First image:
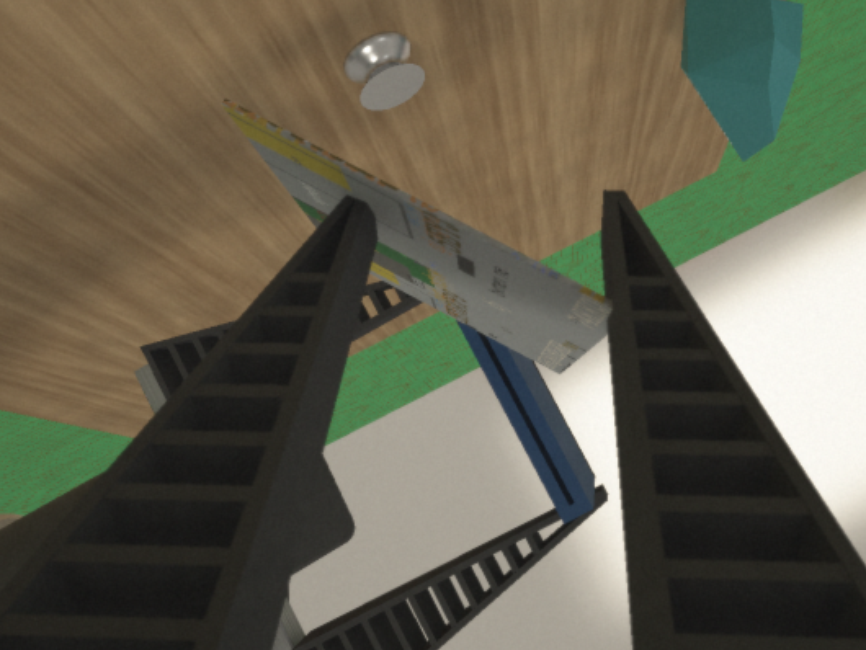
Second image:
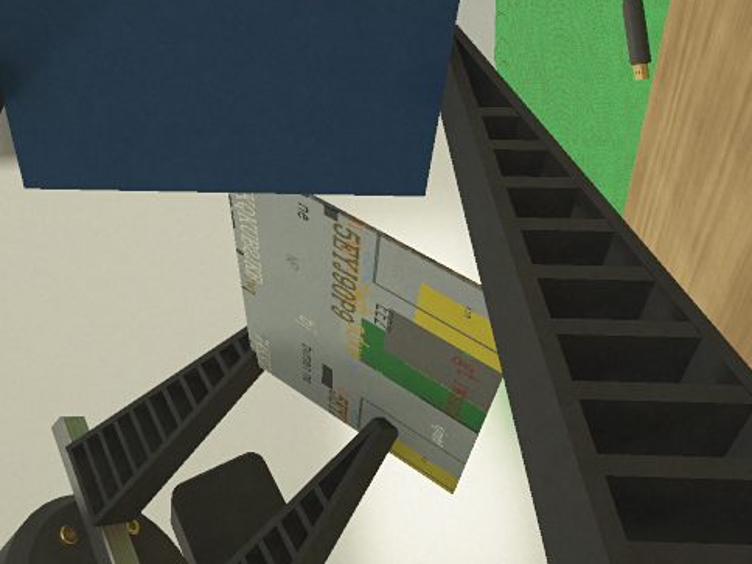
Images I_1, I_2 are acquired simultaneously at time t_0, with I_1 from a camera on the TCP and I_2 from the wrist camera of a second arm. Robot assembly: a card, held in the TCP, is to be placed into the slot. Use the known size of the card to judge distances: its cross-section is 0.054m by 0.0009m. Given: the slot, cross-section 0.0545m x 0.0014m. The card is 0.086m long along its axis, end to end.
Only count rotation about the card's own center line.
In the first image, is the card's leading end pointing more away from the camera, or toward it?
Away
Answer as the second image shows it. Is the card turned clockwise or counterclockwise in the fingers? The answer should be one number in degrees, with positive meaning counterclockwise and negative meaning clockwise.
27
